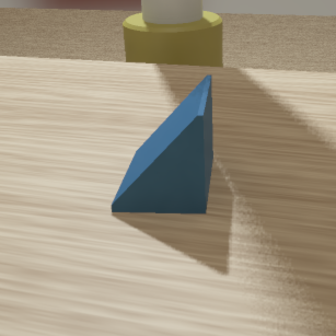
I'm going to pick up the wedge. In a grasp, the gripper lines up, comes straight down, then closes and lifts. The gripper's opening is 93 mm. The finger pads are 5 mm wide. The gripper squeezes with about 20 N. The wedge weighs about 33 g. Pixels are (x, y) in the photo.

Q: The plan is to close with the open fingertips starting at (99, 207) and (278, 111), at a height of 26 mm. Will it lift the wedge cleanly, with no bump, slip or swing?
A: No.
